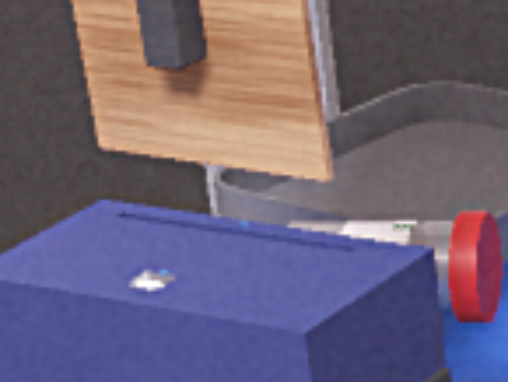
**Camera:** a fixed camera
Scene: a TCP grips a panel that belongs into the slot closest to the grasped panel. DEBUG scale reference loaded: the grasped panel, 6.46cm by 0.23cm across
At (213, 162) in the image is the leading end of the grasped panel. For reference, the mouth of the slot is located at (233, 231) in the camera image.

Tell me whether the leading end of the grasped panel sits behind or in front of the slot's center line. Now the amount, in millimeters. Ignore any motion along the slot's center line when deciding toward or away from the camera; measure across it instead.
2 mm behind
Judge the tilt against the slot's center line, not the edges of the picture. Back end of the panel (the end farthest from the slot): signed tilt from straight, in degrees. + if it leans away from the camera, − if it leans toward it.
-2°
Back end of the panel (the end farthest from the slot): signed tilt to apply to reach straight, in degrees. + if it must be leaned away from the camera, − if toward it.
2°
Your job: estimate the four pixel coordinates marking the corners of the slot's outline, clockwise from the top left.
(116, 216), (123, 212), (359, 247), (351, 252)
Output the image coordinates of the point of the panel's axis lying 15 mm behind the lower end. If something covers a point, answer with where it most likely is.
(202, 98)
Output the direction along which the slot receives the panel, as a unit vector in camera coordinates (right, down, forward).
[0.13, 0.92, 0.38]
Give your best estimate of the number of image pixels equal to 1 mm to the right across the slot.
4.6
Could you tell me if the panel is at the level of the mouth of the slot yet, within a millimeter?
No
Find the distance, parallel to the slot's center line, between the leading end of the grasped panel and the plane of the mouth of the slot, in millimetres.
16 mm
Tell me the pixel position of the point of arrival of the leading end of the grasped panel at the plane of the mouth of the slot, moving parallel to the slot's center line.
(222, 230)
